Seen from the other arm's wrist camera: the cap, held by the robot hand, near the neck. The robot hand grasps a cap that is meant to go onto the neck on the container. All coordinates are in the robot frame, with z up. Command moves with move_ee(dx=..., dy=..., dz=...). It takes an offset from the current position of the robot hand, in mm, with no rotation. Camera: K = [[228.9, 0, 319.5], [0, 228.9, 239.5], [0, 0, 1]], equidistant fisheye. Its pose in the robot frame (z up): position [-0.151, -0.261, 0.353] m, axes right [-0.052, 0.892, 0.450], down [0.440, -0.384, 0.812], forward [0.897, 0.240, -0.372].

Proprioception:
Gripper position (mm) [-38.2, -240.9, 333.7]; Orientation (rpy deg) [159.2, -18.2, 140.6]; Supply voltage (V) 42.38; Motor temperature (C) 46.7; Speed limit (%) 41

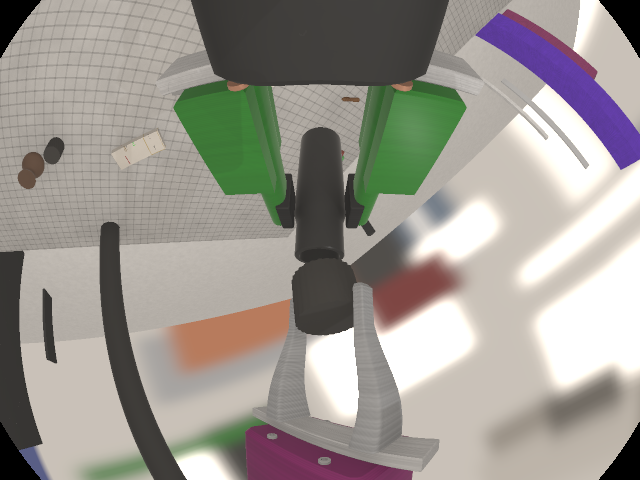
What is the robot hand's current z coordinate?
333.7 mm
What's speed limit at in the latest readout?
41%
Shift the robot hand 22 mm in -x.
move_ee(dx=-22.0, dy=0.0, dz=0.0)
